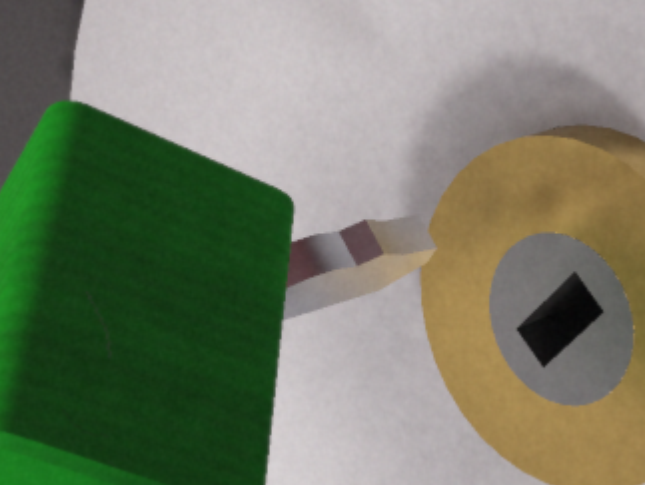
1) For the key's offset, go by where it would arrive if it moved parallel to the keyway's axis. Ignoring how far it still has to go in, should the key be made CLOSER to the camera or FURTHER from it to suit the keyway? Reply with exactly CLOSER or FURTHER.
CLOSER
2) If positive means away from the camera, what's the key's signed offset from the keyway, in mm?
+3.0 mm
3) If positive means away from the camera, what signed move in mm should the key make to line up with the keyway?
-3.0 mm
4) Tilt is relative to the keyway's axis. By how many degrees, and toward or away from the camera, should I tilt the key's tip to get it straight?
15.4 degrees, away from the camera.
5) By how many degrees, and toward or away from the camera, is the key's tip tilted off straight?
15.4 degrees, toward the camera.
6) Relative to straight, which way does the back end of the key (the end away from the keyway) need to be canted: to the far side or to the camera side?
Camera side
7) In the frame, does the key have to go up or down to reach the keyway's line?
It has to go down in the frame.
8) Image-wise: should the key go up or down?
Down
